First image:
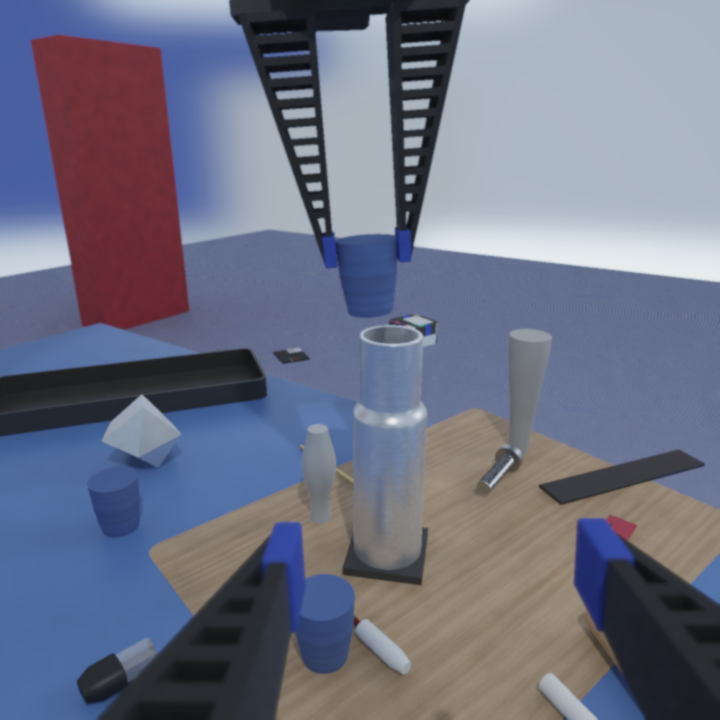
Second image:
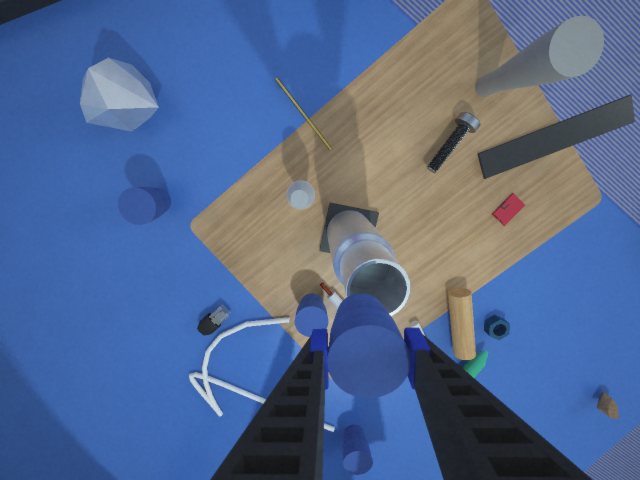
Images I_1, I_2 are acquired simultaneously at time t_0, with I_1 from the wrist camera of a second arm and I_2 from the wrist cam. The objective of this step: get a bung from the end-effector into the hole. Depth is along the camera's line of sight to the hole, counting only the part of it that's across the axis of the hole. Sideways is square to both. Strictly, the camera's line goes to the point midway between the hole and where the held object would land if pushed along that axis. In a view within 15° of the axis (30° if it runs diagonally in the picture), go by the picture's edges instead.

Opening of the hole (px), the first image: (391, 334)
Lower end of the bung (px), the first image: (370, 311)
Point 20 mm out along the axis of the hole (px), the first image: (391, 296)
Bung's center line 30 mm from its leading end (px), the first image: (366, 249)
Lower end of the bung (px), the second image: (360, 315)
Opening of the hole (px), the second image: (378, 290)
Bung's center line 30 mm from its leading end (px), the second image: (367, 354)
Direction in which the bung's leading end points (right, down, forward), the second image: [0.04, -0.24, 0.97]
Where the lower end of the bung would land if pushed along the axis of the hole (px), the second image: (356, 302)
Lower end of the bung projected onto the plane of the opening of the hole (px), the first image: (370, 339)
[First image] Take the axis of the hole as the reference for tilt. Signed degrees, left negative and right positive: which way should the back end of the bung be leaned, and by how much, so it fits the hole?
+4°
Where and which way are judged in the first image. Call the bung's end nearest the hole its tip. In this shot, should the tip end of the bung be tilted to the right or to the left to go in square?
It should be tilted to the left.
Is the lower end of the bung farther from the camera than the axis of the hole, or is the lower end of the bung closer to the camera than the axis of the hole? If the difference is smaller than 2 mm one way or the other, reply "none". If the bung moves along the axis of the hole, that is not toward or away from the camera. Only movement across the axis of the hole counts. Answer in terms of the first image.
Closer
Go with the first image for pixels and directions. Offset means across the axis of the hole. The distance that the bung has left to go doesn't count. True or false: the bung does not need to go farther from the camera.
False
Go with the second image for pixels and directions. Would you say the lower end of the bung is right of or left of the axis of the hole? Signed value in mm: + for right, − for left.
-12
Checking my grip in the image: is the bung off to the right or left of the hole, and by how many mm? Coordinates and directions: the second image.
Left, 12 mm
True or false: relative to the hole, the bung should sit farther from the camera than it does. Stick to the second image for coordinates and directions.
False
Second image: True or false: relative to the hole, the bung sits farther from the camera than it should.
True
